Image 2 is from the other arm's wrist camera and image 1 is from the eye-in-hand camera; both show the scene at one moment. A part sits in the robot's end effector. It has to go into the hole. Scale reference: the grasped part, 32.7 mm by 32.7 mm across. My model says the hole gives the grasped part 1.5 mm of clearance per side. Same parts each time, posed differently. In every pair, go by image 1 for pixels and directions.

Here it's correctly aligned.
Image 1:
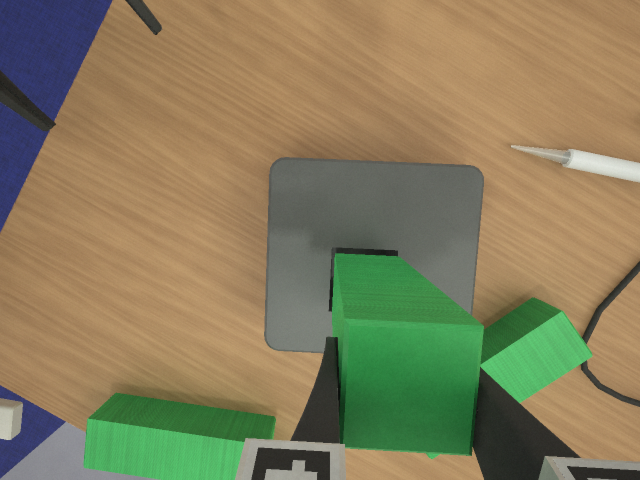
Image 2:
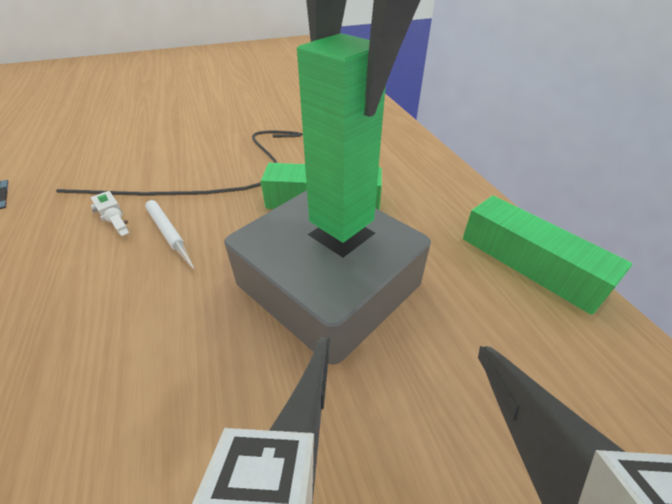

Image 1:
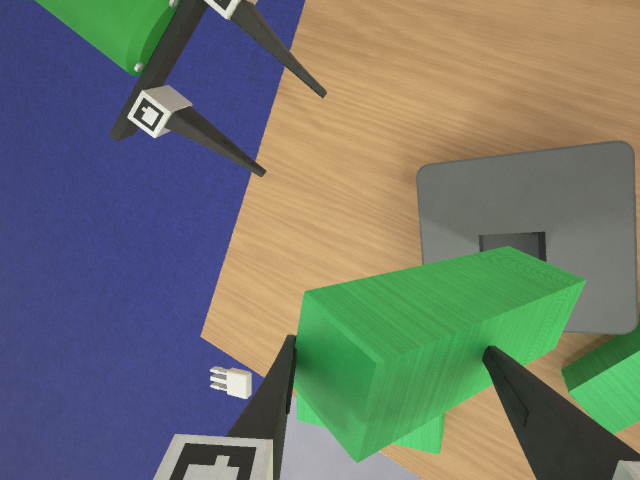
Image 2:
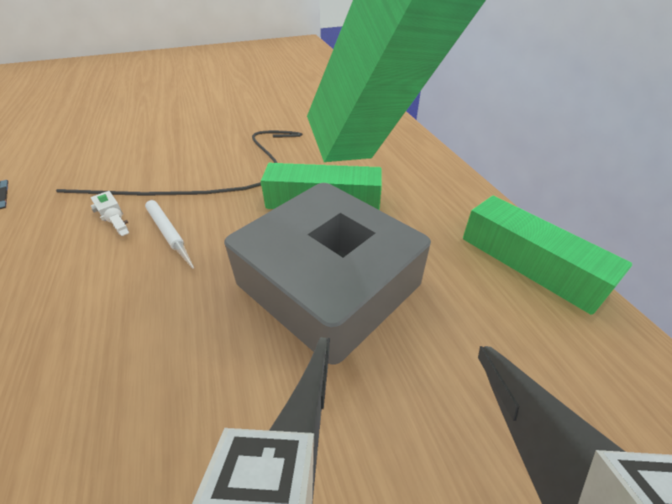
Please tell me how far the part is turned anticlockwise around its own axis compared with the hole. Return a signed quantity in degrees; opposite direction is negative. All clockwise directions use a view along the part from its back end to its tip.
-22.6
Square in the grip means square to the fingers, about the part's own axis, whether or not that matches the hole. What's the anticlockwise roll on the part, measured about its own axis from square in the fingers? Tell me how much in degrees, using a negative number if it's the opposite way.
-10.9
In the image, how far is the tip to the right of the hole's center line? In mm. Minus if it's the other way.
4.5
